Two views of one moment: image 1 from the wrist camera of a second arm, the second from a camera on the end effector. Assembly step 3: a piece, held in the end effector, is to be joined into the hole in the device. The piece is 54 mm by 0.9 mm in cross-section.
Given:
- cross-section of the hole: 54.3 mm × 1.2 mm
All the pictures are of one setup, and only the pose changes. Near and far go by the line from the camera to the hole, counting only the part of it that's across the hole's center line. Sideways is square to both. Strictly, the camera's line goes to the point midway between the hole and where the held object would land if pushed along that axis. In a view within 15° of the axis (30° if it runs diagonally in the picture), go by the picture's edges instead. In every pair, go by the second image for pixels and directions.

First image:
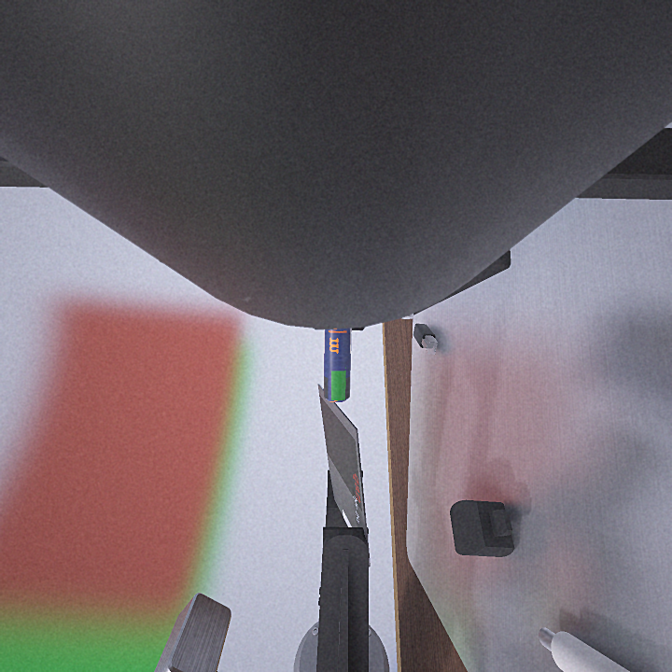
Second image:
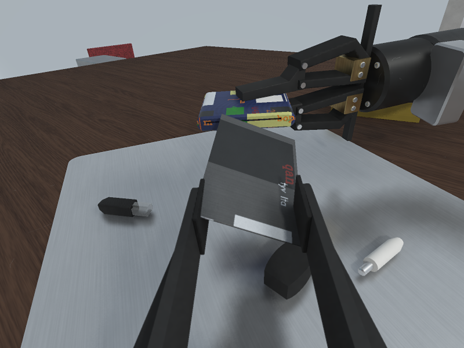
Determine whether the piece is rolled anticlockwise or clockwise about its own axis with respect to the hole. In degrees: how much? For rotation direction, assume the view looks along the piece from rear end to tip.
23 degrees clockwise
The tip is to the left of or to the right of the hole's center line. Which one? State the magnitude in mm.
10.6 mm right
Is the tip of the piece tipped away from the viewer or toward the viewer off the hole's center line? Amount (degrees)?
6 degrees toward
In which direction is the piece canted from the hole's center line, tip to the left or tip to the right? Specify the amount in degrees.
6 degrees right
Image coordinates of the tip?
(258, 127)
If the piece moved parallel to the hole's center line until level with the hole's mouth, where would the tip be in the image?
(258, 120)

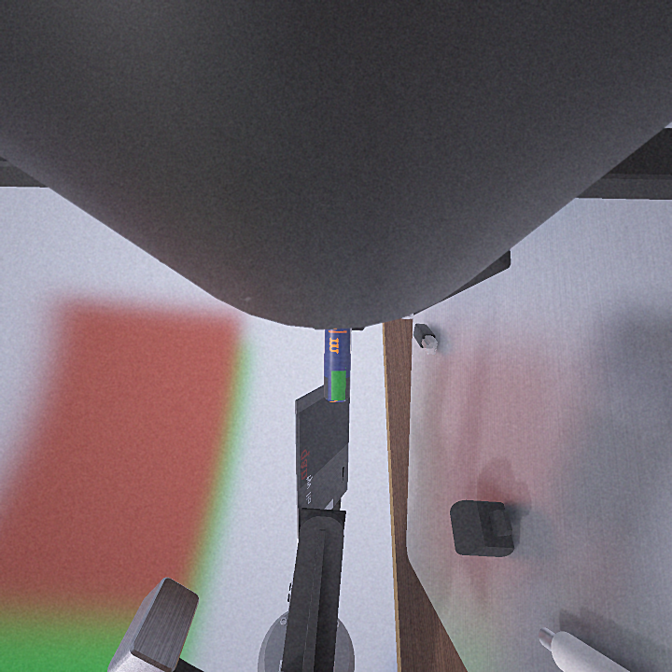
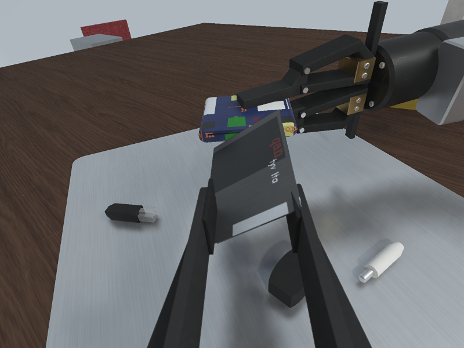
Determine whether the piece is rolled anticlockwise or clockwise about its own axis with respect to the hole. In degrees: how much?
30 degrees anticlockwise
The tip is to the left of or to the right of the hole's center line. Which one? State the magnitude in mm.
0.3 mm left
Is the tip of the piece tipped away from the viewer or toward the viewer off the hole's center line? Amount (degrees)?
0 degrees
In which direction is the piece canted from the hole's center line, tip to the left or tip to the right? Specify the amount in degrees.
0 degrees
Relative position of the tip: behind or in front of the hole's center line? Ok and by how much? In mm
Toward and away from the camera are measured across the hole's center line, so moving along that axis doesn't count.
4.7 mm in front
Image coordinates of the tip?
(244, 130)
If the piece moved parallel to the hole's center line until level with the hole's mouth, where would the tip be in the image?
(244, 126)

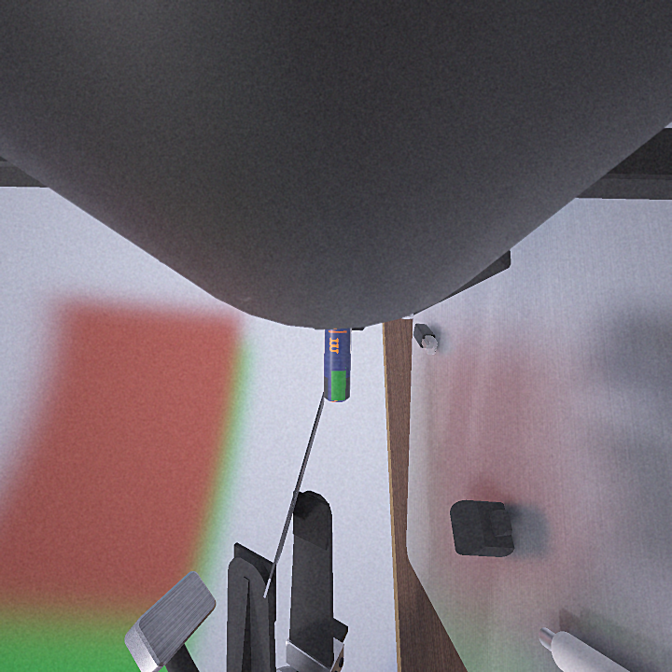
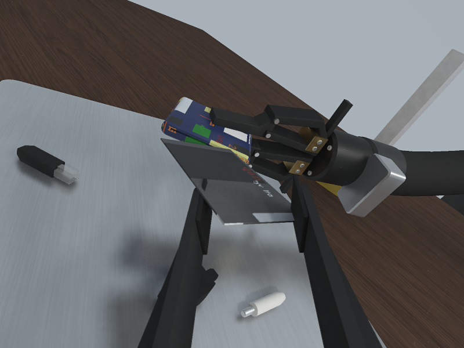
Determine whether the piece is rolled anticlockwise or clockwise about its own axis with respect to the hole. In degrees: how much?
0 degrees
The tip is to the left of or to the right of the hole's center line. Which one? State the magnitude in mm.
4.4 mm left
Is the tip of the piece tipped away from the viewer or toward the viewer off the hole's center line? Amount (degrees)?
15 degrees away
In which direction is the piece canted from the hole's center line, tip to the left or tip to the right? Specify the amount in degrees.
31 degrees left
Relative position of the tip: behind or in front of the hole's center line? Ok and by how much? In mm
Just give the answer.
6.6 mm in front
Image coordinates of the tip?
(198, 144)
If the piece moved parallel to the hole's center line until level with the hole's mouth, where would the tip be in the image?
(202, 134)

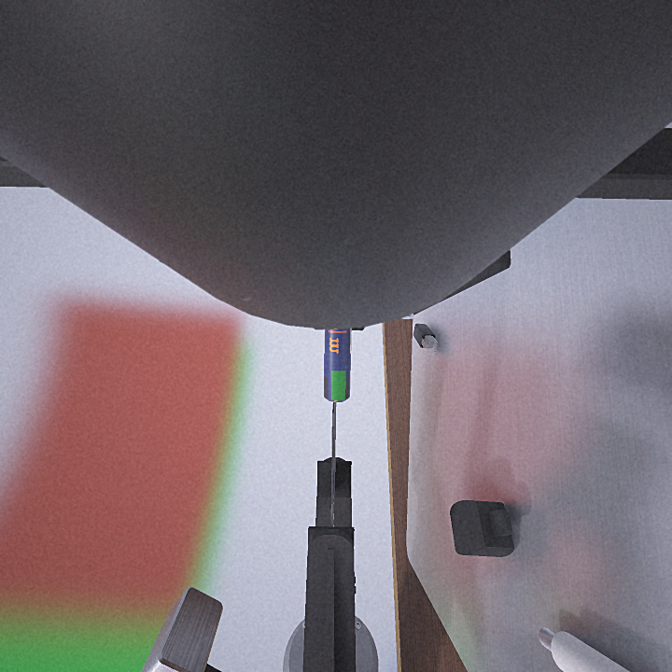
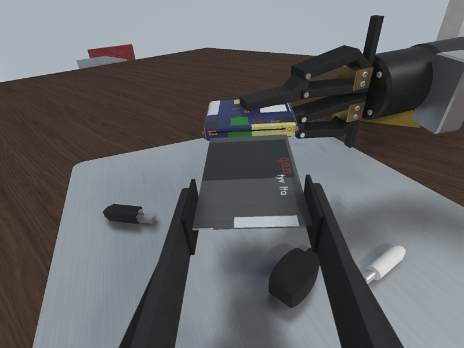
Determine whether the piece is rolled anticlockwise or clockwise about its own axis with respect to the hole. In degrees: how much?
0 degrees
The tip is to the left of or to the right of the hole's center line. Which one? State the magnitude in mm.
0.0 mm
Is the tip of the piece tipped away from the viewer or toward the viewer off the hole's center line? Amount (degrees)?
0 degrees
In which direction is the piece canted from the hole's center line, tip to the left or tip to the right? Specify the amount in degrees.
0 degrees
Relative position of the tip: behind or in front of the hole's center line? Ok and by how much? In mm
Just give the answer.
0.0 mm
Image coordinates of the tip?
(248, 136)
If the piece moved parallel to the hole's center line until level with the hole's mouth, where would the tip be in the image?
(247, 130)
